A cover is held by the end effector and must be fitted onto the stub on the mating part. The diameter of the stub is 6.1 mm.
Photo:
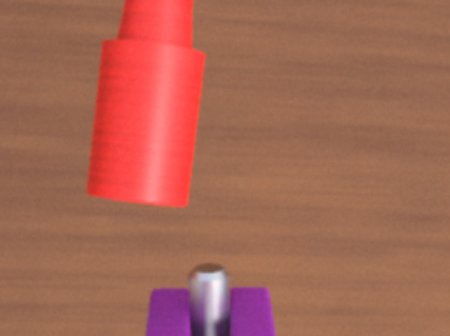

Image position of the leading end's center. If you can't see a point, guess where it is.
(136, 200)
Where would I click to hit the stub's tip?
(208, 268)
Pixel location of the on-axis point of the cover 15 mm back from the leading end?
(148, 100)
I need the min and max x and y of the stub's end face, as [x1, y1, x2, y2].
[194, 263, 223, 273]
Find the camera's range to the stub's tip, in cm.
14.3 cm
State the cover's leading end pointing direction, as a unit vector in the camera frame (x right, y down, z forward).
[-0.12, 0.99, 0.12]
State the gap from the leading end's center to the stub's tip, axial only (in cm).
0.86
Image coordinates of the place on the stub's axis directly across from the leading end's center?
(207, 212)
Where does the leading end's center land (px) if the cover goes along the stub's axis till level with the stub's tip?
(139, 253)
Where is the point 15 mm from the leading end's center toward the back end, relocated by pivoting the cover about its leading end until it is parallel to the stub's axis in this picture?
(132, 101)
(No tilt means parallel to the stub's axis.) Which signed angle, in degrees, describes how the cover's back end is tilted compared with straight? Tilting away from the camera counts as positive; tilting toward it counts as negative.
+14.3°
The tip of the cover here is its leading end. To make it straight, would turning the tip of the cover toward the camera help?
No
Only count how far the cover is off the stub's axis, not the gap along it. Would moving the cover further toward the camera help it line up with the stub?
Yes
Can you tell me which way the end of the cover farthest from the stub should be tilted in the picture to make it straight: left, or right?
Left
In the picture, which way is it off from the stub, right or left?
left
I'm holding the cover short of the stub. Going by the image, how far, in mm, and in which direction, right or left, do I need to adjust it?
10.4 mm, right
